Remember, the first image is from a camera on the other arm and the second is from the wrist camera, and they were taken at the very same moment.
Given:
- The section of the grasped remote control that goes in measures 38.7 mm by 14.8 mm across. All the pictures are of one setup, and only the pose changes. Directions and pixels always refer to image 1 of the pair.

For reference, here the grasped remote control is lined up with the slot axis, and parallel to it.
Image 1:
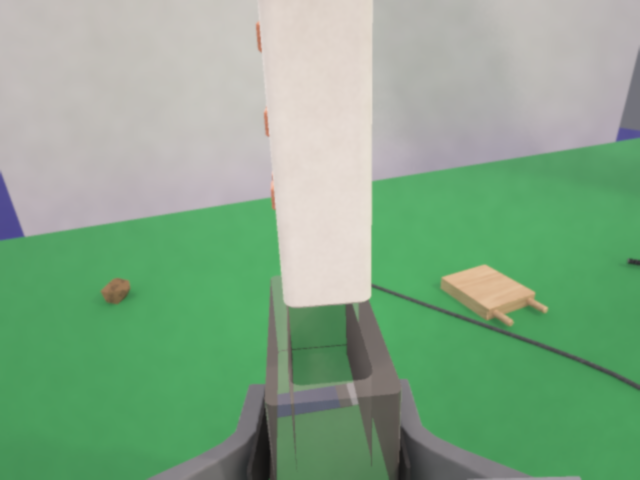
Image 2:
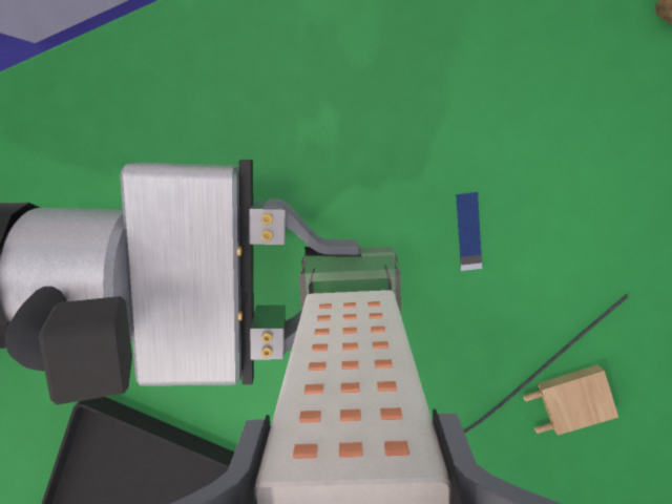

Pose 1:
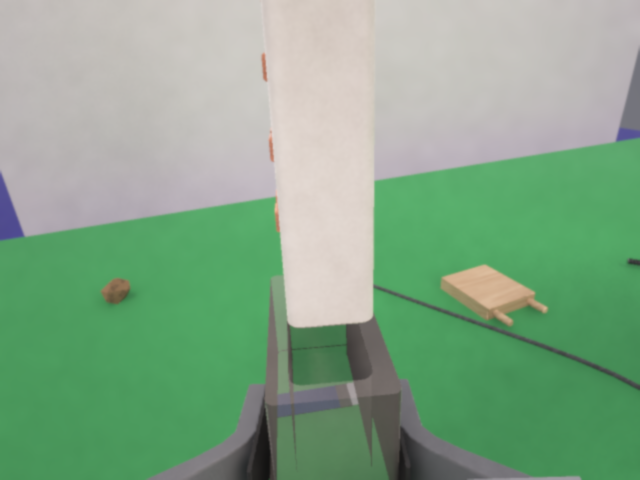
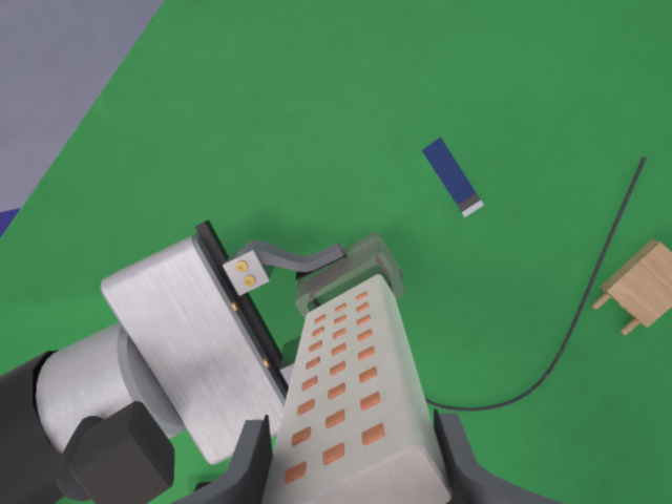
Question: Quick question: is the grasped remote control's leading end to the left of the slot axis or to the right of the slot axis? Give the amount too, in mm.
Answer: 0 mm
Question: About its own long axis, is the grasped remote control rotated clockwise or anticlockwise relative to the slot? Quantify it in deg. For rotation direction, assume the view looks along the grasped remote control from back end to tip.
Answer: 0°

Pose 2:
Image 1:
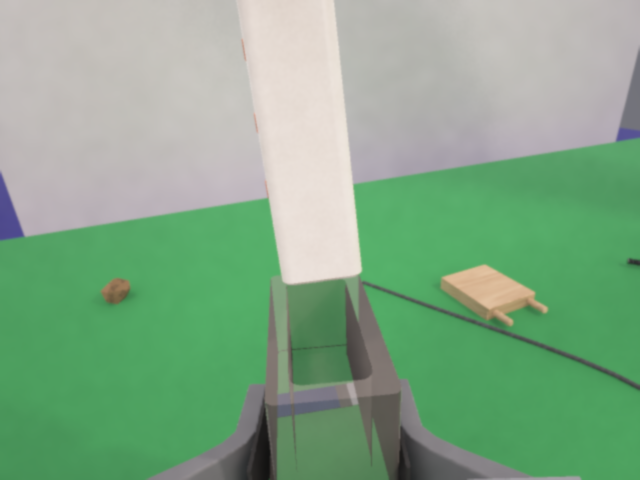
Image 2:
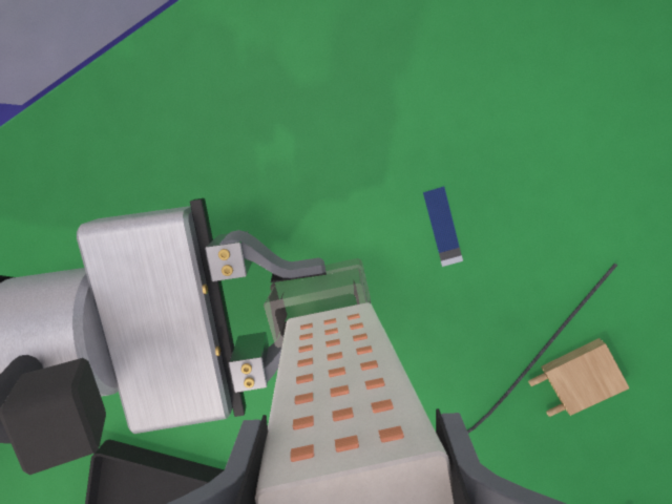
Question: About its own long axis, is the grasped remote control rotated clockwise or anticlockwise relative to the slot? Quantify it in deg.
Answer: 2° clockwise
